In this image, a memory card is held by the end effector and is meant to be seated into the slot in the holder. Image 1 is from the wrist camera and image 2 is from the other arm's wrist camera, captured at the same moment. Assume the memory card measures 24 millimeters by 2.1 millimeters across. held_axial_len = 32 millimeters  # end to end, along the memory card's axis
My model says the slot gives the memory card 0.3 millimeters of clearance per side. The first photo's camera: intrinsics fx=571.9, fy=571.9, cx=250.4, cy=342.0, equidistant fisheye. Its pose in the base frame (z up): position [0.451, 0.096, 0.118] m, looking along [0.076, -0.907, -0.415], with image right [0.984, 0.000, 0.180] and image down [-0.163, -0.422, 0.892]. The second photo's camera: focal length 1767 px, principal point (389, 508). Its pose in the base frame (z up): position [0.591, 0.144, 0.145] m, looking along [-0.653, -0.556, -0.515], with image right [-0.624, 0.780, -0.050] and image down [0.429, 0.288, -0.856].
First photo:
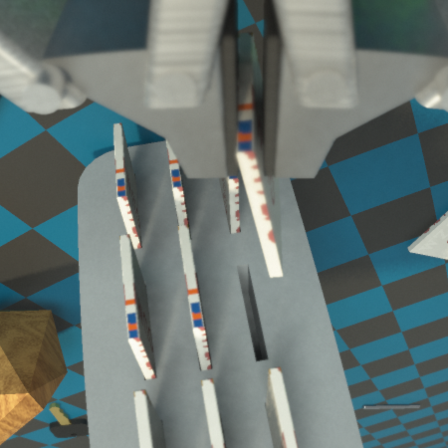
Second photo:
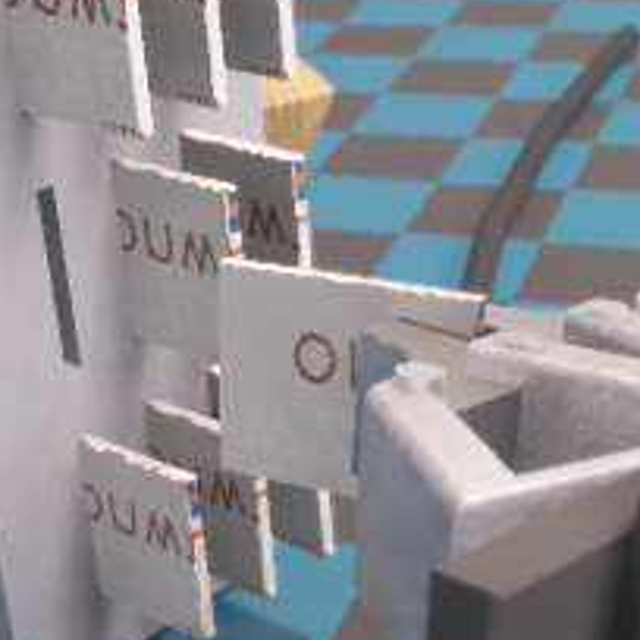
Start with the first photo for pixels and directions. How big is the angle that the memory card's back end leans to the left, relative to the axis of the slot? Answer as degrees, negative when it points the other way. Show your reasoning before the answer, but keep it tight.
Leading end at (274, 217)
30 mm back along its center line: (247, 96)
If it were straight, that would be at (282, 86)
The difference has a component of 34.3 px to the left
At about 7.44 px/mm, that's 34.3 / 7.44 = 4.6 mm
Its back end leans asin(4.6 / 30) = 9° that way, so its leading end points to the right
=> 9
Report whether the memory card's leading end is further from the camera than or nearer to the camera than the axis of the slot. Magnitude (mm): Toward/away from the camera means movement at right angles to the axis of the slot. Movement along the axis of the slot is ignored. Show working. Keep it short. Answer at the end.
The first photo: leading end at (274, 217), slot at (251, 310)
The second photo: leading end at (223, 365), slot at (59, 282)
Let g be the gap along the axis, d the offset away from the first photo's camera, and s the offset to the right in the first photo
s ≈ 3.9 mm
In the first photo it looks 16.5 mm out along the axis: 0.47 g + 0.88 d - 0.03 s = 16.5
In the second photo it looks 19.8 mm out along the axis: 0.69 g + 0.26 d - 0.67 s = 19.8
Solving: g = 31.8 mm, d = 1.9 mm
=> further, 1.9 mm
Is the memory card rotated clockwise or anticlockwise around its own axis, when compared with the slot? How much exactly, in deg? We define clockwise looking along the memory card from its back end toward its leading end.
clockwise, 10 deg
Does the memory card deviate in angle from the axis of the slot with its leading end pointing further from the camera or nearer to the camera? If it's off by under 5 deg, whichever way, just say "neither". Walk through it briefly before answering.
If it were straight, the memory card would be seen about 38° from end-on
It's seen about 35° from end-on
Its back end leans 38 - 35 = 3° nearer to the camera, so its leading end points further from the camera
=> neither
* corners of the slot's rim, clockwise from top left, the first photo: (236, 265), (248, 263), (268, 359), (256, 361)
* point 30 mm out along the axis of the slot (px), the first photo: (252, 230)
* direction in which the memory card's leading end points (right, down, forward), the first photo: [0.16, 0.36, 0.92]
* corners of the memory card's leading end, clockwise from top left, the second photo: (215, 261), (226, 258), (230, 463), (220, 468)
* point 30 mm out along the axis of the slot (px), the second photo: (237, 339)
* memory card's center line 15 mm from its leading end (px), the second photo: (337, 386)
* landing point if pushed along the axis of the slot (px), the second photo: (35, 302)
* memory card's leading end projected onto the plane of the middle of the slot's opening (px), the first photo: (269, 303)
